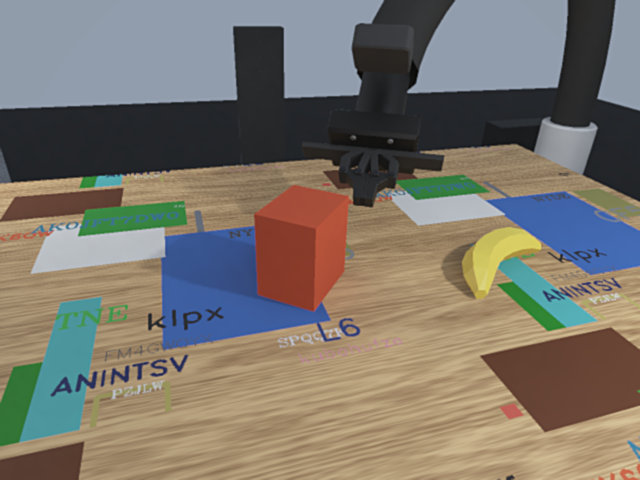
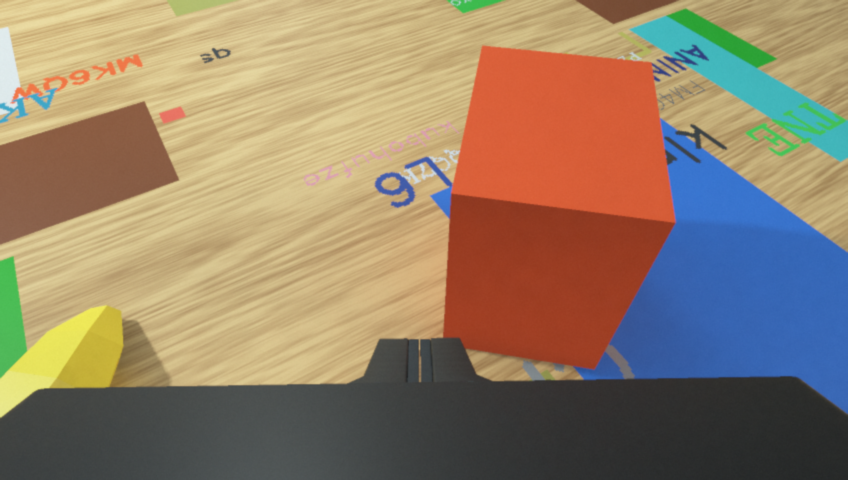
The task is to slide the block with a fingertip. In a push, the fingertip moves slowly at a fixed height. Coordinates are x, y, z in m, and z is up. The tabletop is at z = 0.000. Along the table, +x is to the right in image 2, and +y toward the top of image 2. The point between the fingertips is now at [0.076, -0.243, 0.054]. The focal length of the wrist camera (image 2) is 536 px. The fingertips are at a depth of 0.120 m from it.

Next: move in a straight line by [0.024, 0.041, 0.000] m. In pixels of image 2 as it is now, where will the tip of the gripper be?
[510, 229]

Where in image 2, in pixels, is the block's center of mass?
[540, 212]

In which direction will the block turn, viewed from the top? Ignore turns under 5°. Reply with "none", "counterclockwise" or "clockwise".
none
